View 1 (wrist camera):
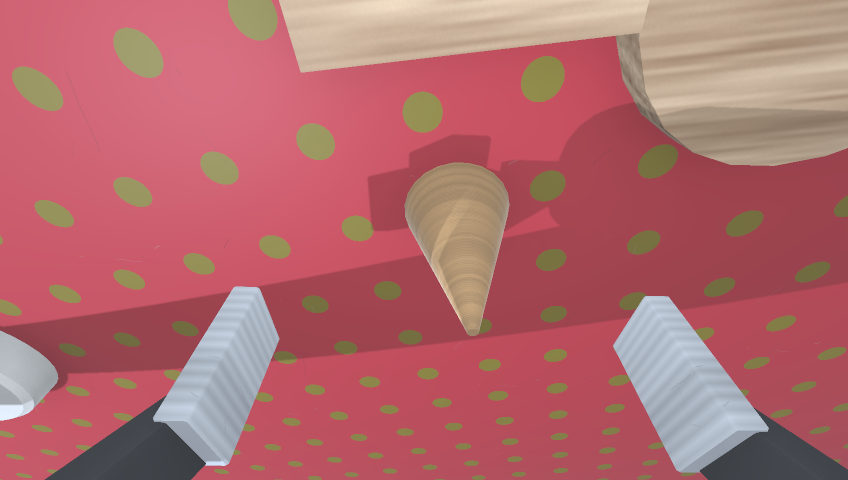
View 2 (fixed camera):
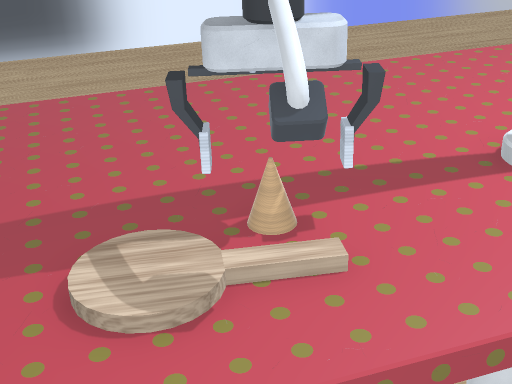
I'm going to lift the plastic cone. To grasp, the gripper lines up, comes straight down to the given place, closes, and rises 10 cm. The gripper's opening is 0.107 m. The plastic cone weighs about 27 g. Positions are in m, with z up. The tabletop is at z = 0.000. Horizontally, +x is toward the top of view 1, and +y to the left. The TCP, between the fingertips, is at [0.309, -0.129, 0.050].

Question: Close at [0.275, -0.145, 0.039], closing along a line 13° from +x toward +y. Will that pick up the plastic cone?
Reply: Yes
